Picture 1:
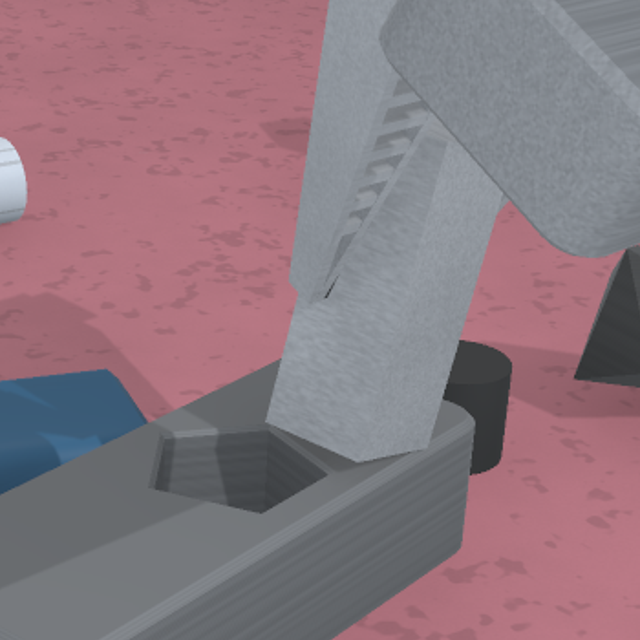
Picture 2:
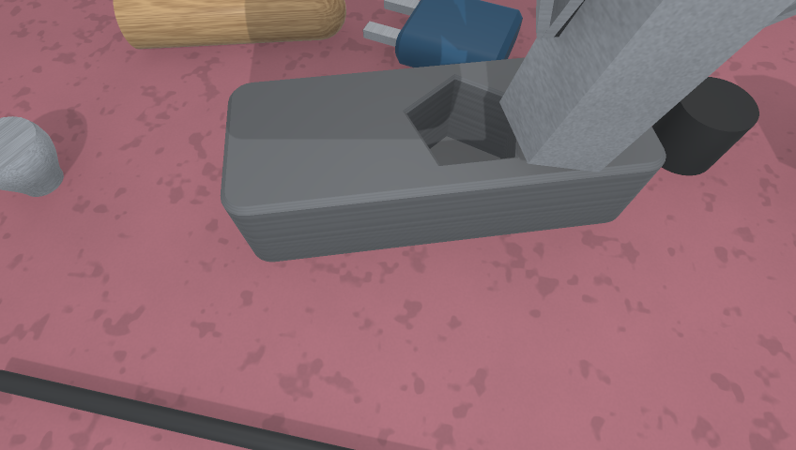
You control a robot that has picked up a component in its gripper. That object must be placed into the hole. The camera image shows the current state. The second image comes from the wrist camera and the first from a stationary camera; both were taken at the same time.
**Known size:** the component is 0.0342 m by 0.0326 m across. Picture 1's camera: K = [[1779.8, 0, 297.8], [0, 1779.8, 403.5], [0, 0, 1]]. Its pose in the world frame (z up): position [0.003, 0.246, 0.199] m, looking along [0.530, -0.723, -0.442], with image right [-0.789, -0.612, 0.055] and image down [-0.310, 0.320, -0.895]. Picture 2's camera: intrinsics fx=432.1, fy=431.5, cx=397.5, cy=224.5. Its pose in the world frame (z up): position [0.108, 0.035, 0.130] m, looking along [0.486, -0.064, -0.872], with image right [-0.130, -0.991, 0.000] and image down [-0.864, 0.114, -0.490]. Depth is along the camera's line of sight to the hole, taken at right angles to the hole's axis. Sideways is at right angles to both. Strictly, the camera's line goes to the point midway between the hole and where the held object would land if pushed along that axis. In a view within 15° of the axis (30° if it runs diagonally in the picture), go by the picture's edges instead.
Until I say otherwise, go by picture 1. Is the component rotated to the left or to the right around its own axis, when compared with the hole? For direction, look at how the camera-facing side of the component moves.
left
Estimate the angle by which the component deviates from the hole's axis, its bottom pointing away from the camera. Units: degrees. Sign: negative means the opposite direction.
-4
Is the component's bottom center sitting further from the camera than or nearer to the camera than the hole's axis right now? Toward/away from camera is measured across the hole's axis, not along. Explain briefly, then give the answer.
Picture 1: bottom at [342, 423], hole at [235, 464]
Picture 2: bottom at [557, 125], hole at [467, 119]
Let g be the gap along the axis, d the offset away from picture 1's camera, and s the offset to the right in picture 1
s ≈ 21.1 mm
In picture 1 it looks 9.4 mm out along the axis: 0.88 g + 0.47 d - 0.02 s = 9.4
In picture 2 it looks 25.6 mm across the axis (right is positive): 0.55 d + 0.84 s = 25.6
Solving: g = 3.5 mm, d = 14.3 mm
Final answer: further
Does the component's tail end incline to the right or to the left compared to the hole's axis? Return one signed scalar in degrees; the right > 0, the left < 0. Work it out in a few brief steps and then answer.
Bottom at [342, 423]
50 mm back along its center line: [405, 193]
If it were straight, that would be at [360, 191]
The difference has a component of 46.6 px to the right
At about 5.18 px/mm, that's 46.6 / 5.18 = 9.0 mm
Its tail end leans asin(9.0 / 50) = 10° that way, so its bottom points to the left
Final answer: 10
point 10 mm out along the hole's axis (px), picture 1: [237, 419]
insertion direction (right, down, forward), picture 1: [-0.06, 0.90, 0.44]
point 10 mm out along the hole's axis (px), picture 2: [472, 94]
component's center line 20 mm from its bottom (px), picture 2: [597, 75]
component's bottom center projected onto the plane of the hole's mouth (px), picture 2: [553, 132]
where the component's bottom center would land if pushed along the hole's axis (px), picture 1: [341, 437]
